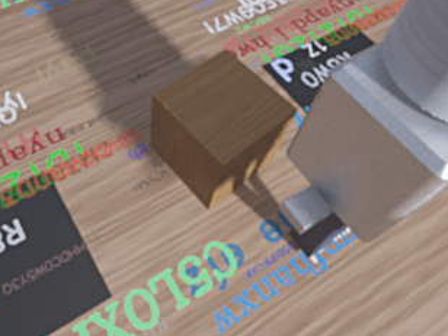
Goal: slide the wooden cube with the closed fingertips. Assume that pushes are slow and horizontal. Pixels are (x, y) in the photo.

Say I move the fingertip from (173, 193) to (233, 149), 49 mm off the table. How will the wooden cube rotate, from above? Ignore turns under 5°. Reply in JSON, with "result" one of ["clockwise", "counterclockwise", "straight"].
{"result": "counterclockwise"}
